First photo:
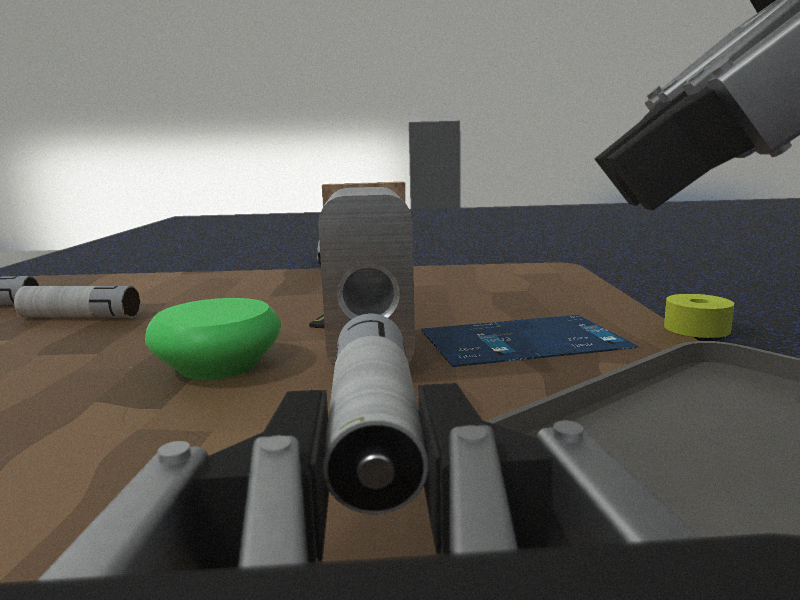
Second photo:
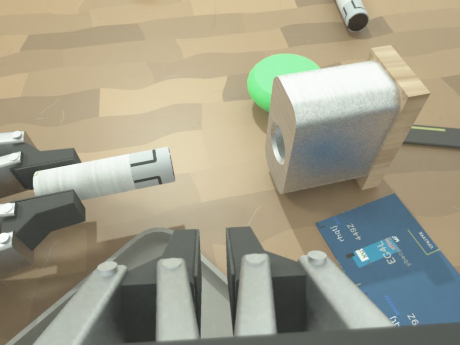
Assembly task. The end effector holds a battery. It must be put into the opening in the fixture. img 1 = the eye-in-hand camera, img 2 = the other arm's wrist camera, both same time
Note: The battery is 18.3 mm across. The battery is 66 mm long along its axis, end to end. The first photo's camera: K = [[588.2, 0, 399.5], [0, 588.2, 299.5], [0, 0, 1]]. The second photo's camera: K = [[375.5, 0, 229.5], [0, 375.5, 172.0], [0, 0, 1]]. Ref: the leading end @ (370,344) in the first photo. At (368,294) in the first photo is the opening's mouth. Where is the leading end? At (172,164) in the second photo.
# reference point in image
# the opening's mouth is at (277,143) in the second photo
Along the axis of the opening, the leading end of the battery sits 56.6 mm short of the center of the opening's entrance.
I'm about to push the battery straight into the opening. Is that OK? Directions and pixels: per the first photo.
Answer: No. Shift the battery 0.9 mm toward the top of the picture. Then slide it straight in.
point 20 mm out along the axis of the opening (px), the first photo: (369,307)
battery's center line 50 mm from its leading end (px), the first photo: (374,428)
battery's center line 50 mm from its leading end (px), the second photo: (72,183)
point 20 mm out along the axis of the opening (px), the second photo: (241,150)
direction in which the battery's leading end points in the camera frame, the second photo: [0.97, -0.20, 0.13]
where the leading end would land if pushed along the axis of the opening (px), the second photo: (277,144)
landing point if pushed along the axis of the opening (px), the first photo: (368,296)
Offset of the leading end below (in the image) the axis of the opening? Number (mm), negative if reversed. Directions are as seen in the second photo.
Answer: 0.4
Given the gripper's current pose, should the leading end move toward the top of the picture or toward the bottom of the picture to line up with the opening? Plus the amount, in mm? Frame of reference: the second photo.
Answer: up, 0.4 mm
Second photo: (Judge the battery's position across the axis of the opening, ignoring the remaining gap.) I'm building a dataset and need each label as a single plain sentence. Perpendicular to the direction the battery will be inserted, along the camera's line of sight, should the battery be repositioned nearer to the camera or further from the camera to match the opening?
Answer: It should be repositioned nearer to the camera.
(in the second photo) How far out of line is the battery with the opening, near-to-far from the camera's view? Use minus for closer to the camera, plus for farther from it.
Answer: +0.8 mm
